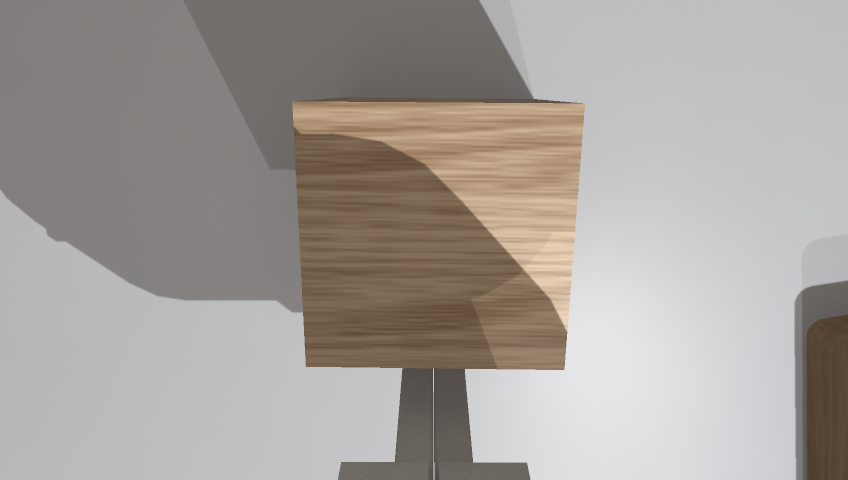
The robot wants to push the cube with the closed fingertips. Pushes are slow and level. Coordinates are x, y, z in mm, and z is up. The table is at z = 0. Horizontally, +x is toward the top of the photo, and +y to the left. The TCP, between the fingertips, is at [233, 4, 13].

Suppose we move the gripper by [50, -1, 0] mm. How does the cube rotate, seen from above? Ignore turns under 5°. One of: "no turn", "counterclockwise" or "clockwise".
no turn

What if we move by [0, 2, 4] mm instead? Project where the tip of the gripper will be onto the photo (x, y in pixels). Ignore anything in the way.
[425, 366]

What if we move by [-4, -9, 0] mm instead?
[462, 373]

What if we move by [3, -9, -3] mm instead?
[461, 348]
